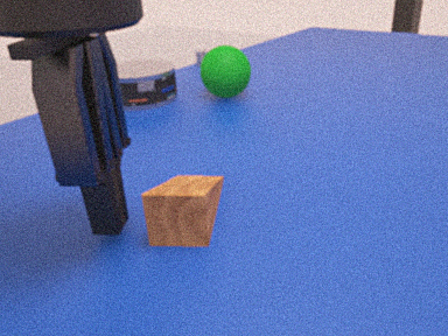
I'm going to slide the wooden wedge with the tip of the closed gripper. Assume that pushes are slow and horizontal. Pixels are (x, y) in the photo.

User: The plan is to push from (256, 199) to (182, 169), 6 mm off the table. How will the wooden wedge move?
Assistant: It slides, and turns counterclockwise by about 35° (seen from above).
